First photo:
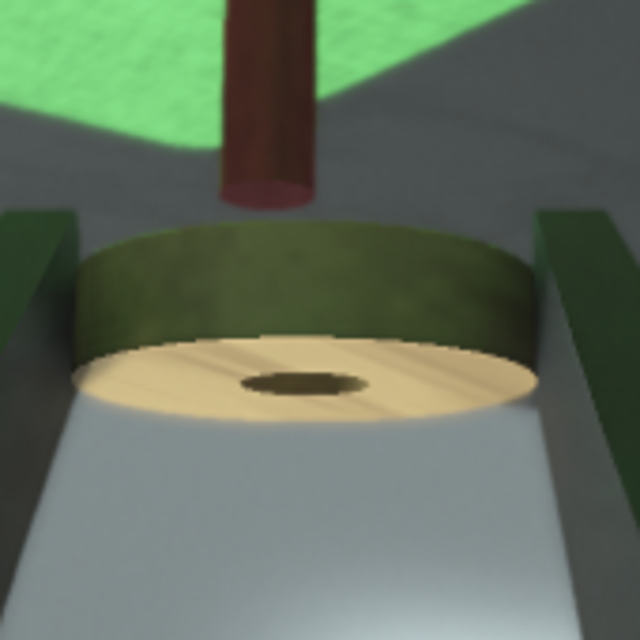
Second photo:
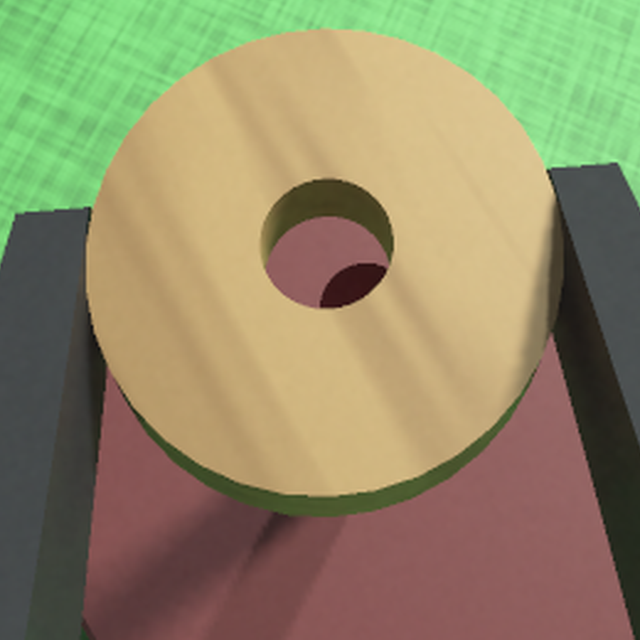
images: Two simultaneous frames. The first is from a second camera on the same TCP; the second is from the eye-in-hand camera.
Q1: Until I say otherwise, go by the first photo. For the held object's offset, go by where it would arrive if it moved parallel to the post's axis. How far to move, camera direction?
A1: 1 mm toward the camera.
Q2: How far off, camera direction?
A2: 1 mm too far from the camera.
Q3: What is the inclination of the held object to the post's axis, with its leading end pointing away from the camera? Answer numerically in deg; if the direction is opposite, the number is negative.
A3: -2.5
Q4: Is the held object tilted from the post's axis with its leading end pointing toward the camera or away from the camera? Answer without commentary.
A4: toward
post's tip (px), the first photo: [267, 196]
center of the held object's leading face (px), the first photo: [305, 277]
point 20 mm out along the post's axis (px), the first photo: [261, 460]
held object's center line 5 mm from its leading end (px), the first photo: [305, 343]
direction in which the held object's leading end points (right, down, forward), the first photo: [0.00, -0.96, 0.28]
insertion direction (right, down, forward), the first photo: [0.00, -0.95, 0.32]
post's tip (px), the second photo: [365, 309]
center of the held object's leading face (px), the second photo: [327, 277]
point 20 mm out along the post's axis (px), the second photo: [372, 235]
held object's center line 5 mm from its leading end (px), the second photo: [327, 256]
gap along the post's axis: 6 mm
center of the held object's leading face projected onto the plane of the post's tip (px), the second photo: [327, 297]
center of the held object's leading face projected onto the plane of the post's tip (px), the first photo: [307, 201]
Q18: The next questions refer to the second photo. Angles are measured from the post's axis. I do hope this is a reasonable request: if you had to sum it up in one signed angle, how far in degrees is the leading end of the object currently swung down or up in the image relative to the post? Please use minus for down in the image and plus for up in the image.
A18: -2.5°
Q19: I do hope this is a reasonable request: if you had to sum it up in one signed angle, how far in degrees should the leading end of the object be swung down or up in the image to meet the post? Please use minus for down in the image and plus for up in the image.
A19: +2.5°
